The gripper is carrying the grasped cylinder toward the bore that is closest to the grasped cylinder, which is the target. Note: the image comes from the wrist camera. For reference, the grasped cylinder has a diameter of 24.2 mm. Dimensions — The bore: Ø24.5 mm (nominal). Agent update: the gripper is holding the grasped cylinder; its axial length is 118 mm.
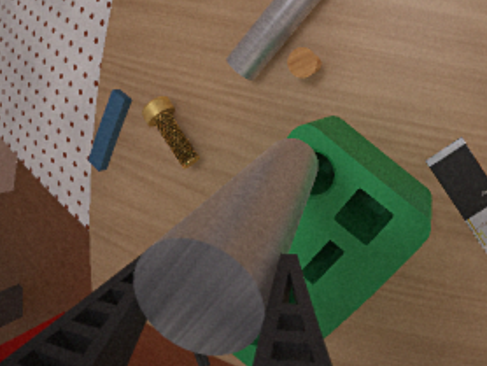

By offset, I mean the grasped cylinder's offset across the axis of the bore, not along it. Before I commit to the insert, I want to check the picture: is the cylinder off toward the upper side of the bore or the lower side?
It's off toward the upper side in the picture.
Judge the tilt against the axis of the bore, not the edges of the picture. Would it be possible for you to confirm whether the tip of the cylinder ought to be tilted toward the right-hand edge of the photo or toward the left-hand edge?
It ought to be tilted toward the right-hand edge.
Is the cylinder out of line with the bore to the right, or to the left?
right
